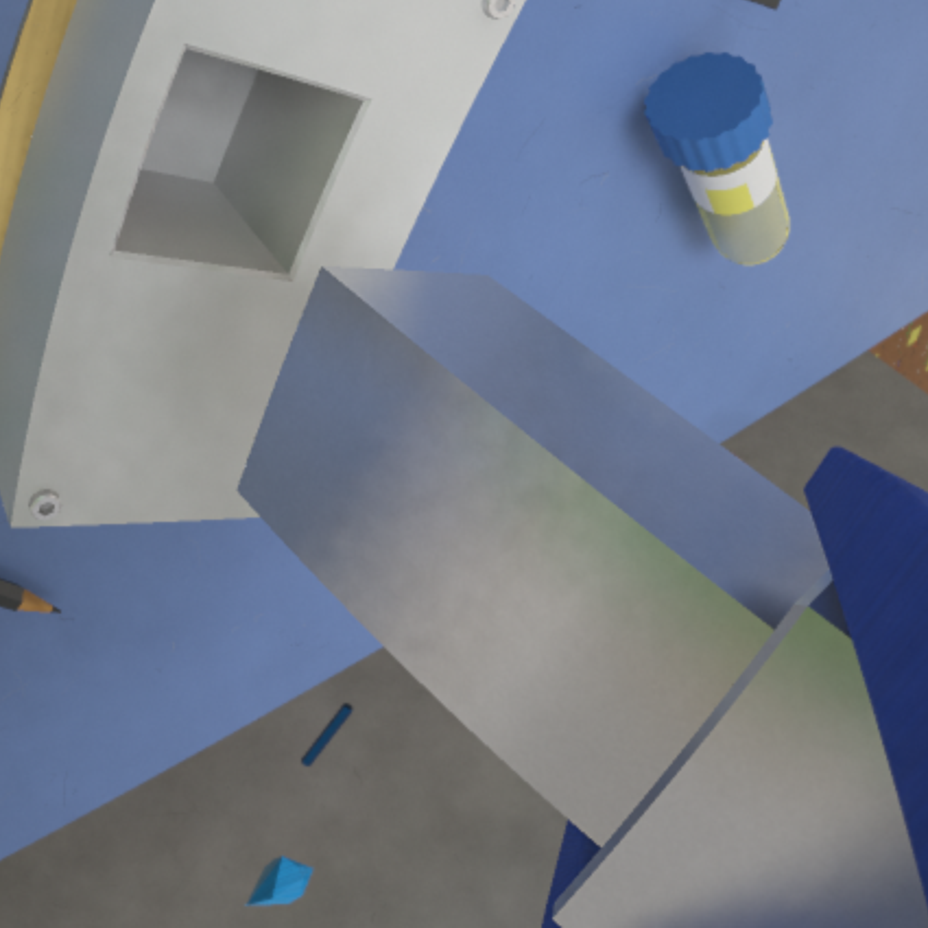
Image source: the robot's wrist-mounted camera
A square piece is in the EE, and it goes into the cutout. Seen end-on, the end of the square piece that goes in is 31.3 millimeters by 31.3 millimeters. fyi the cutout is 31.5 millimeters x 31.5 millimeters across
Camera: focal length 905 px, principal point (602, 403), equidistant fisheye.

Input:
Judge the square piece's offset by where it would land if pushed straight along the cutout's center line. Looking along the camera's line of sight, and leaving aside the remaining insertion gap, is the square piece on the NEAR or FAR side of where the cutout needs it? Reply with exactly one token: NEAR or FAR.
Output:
FAR

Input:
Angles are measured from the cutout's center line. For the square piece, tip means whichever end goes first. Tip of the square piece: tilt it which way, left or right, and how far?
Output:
6° to the right

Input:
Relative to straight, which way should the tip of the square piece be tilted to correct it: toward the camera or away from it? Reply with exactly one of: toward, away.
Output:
away
